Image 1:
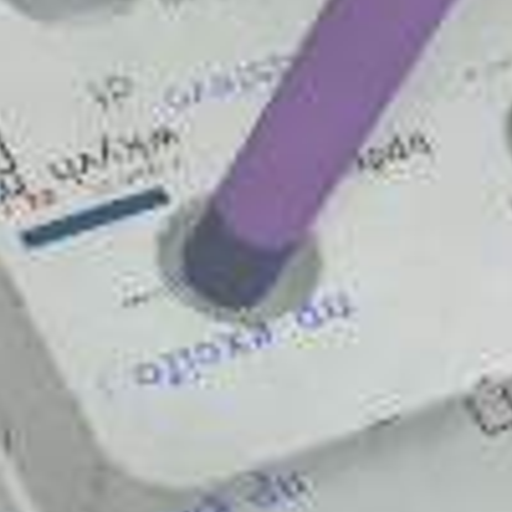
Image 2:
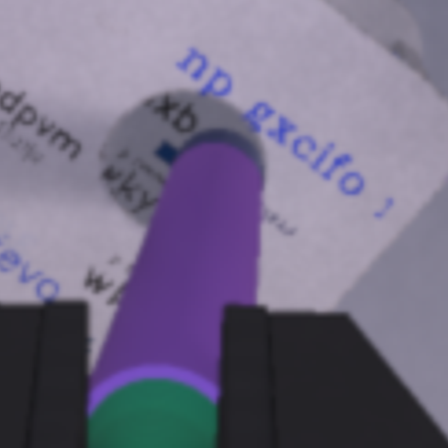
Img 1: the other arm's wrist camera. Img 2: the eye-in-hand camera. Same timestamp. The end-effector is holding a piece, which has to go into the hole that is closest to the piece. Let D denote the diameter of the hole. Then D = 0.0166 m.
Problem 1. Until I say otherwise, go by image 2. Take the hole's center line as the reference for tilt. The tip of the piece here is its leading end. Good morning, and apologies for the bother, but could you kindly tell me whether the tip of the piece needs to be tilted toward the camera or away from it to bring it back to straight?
Toward
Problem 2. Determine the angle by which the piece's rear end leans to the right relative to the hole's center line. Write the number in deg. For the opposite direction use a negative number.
-3
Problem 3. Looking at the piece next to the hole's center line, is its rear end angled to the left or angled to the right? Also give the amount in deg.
3° left
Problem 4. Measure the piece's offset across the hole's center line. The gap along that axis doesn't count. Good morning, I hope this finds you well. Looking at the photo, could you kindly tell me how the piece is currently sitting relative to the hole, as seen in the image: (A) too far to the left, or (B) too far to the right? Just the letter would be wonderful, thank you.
B
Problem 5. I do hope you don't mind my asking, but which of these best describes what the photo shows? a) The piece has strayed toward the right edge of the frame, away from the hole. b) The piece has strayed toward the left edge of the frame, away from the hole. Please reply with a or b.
a
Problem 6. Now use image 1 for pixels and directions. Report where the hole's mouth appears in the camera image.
[239, 252]
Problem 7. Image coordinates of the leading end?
[223, 272]
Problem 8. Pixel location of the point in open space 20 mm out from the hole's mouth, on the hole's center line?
[264, 131]
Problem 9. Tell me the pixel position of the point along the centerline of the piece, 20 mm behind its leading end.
[290, 163]
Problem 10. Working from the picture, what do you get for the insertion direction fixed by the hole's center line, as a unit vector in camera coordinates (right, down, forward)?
[-0.10, 0.57, 0.82]
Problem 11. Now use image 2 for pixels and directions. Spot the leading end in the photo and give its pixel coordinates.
[218, 172]
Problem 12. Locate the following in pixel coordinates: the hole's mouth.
[183, 168]
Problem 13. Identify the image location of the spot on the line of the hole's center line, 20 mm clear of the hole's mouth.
[183, 239]
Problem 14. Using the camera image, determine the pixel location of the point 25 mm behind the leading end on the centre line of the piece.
[209, 212]
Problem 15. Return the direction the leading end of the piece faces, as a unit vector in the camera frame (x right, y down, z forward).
[0.06, -0.12, 0.99]
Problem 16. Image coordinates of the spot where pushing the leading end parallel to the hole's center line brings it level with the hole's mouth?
[218, 169]
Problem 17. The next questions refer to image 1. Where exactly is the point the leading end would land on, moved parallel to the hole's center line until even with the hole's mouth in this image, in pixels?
[222, 277]
